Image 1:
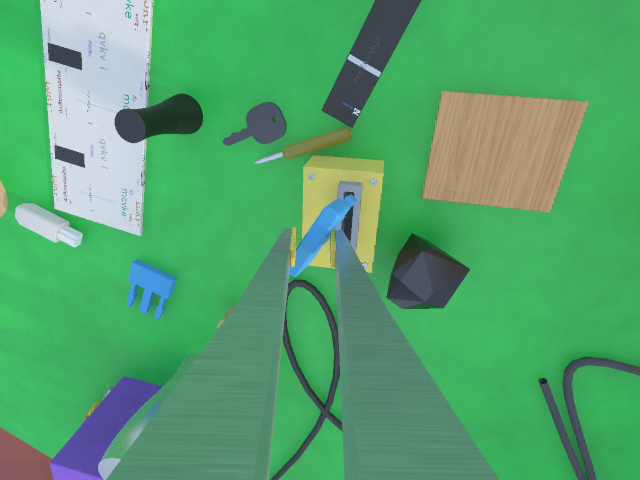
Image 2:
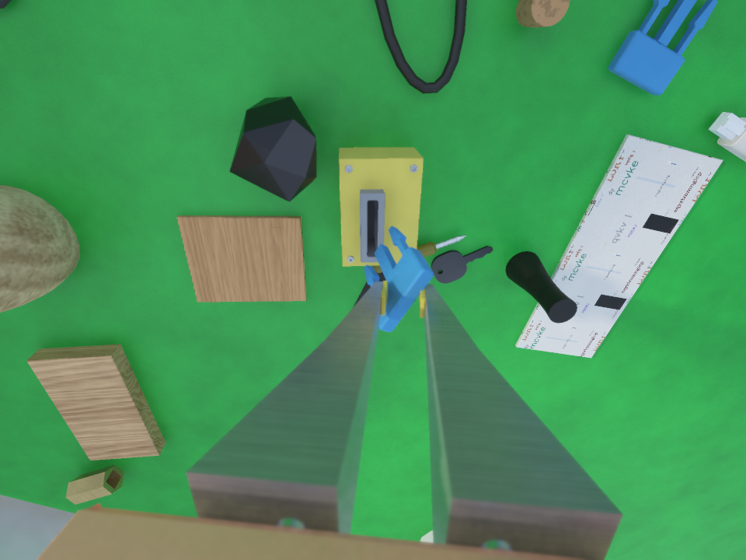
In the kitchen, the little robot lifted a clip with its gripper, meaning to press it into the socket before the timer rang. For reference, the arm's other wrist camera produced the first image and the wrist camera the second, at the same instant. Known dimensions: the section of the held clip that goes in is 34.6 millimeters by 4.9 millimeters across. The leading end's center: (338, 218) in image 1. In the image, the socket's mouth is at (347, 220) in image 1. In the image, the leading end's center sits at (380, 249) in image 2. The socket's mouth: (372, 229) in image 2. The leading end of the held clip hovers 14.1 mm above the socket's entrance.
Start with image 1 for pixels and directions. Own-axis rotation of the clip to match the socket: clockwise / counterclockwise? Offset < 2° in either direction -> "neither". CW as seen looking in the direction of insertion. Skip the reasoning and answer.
counterclockwise
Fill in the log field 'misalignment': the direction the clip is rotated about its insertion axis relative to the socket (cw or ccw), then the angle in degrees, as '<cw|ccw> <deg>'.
cw 29.5
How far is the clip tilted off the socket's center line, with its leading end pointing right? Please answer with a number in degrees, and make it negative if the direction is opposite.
10.6
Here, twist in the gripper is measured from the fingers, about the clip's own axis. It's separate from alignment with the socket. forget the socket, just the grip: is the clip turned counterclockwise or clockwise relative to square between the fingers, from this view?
clockwise
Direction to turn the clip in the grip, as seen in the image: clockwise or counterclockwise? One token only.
counterclockwise
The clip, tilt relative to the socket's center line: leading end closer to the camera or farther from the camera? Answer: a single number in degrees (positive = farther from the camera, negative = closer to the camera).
4.6
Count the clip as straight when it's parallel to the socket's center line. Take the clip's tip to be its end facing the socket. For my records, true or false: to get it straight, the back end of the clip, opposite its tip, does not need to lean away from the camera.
False
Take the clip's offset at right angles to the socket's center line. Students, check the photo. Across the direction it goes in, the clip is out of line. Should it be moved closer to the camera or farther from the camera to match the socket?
Farther
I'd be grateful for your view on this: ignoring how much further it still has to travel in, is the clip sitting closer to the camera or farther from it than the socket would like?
closer
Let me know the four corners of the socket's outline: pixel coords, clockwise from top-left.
(343, 191), (354, 192), (350, 247), (339, 246)
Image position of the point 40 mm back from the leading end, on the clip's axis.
(316, 238)
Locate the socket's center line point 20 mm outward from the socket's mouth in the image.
(343, 233)
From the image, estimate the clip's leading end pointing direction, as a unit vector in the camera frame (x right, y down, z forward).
[0.32, -0.28, 0.90]
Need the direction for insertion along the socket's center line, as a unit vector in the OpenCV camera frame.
[0.16, -0.41, 0.90]
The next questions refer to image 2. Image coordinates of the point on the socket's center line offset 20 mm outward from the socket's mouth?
(374, 243)
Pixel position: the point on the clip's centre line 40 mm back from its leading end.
(400, 291)
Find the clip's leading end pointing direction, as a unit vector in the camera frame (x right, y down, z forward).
[-0.23, -0.58, 0.78]
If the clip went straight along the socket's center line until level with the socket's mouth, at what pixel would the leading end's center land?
(378, 239)
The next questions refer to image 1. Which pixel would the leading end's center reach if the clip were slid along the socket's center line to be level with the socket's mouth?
(341, 209)
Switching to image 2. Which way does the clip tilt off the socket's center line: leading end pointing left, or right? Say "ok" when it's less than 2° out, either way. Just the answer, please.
left
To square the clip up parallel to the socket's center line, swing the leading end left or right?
right
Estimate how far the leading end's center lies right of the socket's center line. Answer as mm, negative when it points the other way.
3
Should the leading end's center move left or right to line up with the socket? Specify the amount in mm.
left, 3 mm
